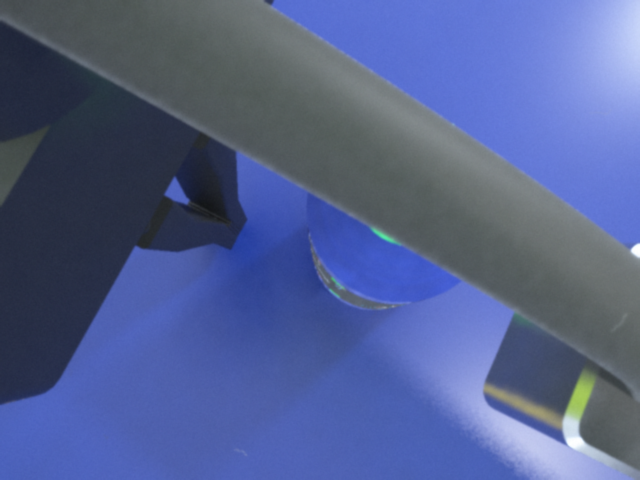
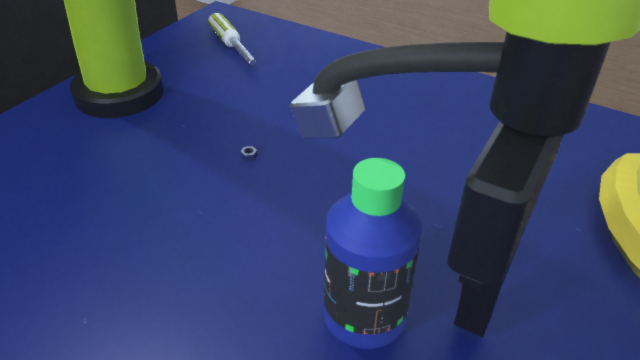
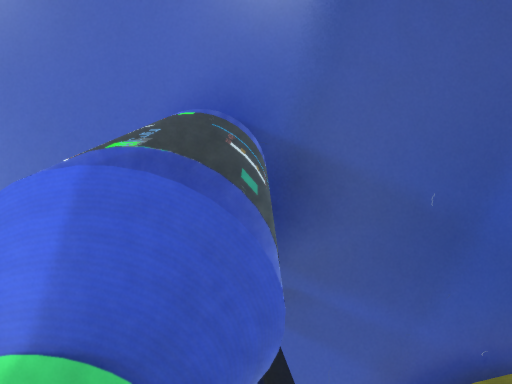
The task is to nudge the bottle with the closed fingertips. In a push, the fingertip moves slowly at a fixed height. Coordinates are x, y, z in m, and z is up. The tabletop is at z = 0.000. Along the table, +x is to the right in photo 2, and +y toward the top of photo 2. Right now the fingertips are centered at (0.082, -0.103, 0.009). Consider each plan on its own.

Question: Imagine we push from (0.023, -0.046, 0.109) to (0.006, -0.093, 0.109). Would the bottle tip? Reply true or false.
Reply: true

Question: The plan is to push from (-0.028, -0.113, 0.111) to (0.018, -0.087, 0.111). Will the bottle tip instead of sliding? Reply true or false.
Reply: true

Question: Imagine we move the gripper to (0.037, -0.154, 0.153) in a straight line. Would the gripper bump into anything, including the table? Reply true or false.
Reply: false

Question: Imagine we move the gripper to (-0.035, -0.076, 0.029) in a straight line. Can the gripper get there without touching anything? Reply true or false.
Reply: false

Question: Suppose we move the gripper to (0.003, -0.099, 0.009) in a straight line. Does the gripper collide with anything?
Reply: Yes
